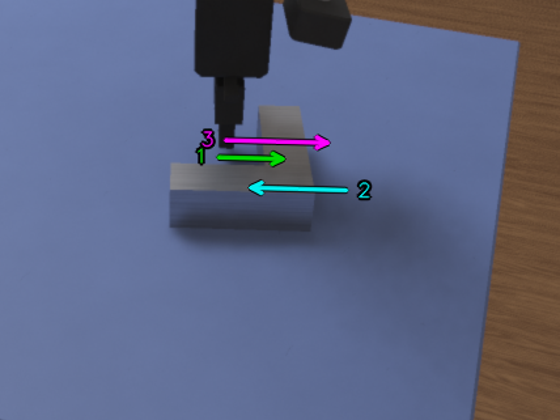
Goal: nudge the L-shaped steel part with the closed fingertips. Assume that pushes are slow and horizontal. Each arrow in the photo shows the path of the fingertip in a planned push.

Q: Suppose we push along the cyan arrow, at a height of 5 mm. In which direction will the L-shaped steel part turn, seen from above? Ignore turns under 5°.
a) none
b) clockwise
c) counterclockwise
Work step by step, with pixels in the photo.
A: The push goes from (346, 190) to (251, 187).
In the photo, it goes mostly left.
The center of mass is at (259, 175). Projected to the push's height, it's at (258, 188).
The push's line passes through the center of mass.
Pushing left, through the center of mass, slides it with almost no turn.
Answer: a
